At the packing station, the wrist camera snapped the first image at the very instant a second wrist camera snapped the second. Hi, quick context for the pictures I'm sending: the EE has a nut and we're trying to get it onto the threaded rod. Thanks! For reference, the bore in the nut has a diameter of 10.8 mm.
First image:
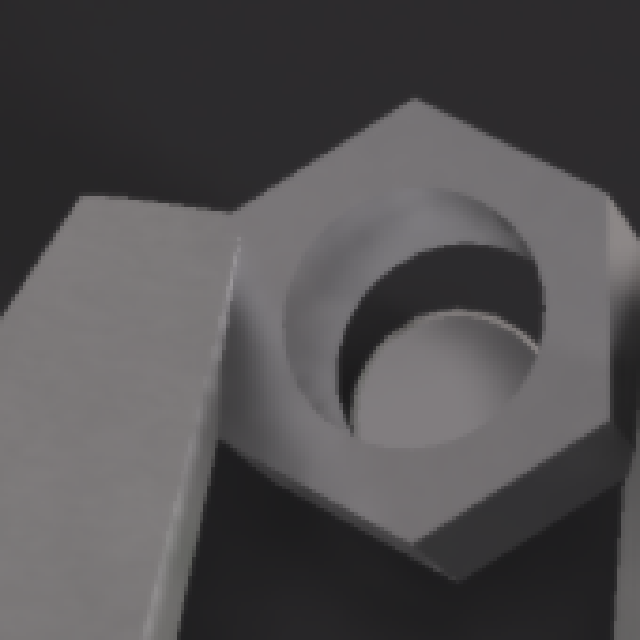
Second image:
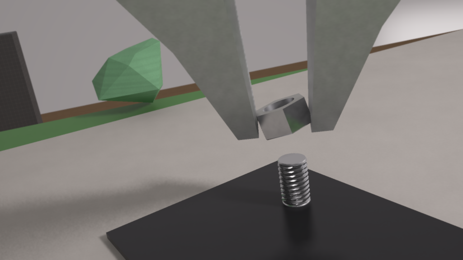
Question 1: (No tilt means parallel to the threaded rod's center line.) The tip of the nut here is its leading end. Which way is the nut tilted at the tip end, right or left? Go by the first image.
Right
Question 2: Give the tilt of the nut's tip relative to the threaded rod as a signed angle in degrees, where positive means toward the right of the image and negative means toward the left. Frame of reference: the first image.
+14°
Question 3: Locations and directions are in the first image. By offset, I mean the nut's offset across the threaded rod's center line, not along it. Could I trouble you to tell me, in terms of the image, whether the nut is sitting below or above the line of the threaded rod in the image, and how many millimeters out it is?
Above, 1 mm
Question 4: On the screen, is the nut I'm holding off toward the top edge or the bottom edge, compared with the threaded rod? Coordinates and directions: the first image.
top
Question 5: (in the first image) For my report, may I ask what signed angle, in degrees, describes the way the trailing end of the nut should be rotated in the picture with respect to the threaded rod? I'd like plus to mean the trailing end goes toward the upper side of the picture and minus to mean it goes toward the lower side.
-7°
